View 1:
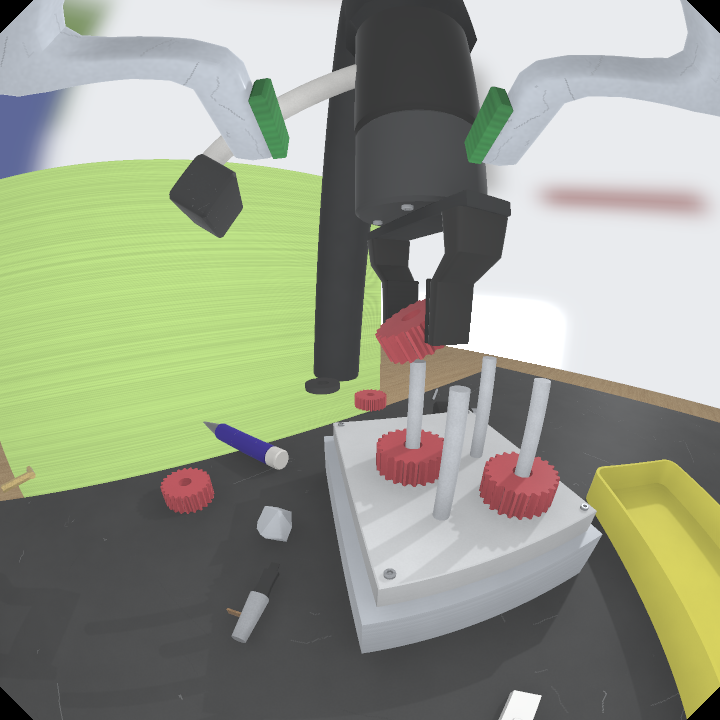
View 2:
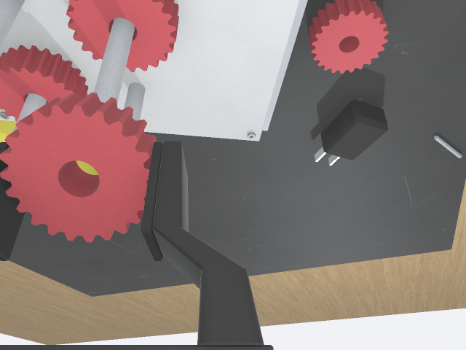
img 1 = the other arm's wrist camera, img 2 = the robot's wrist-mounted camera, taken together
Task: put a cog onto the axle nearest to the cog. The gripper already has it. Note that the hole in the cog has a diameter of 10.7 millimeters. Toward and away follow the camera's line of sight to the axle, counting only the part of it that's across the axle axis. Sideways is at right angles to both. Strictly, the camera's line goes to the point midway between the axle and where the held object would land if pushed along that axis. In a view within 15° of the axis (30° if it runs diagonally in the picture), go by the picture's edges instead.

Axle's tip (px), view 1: (418, 361)
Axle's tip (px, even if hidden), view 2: (98, 125)
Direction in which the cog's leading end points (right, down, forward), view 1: [0.51, 0.80, 0.31]
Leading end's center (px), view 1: (424, 339)
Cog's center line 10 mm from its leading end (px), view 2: (83, 172)
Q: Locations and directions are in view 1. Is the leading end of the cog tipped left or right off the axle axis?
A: Right
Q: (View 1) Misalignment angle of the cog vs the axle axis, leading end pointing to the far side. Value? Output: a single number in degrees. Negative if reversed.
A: 14
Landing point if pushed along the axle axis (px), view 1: (423, 360)
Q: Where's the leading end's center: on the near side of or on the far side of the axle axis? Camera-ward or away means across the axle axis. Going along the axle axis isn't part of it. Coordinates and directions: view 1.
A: Far side
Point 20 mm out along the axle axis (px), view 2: (84, 179)
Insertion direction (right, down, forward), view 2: [0.00, -0.83, 0.56]
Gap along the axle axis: 10.6 mm
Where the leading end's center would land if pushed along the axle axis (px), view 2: (100, 131)
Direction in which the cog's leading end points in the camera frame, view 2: [-0.05, -0.41, 0.91]
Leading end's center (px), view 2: (93, 158)
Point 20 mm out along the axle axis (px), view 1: (419, 321)
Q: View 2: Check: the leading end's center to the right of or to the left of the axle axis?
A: Right
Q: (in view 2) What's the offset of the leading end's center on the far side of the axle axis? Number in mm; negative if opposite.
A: 2.7
